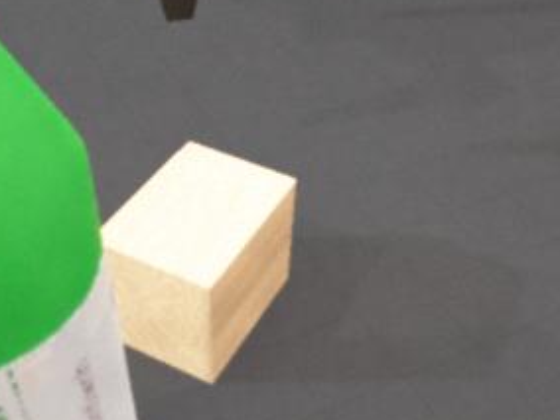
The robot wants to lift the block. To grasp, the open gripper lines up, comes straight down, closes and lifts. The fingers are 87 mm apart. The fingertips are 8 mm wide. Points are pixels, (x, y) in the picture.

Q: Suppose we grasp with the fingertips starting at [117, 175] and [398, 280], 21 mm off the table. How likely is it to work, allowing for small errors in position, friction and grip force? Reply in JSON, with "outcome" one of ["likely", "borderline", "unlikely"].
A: {"outcome": "likely"}
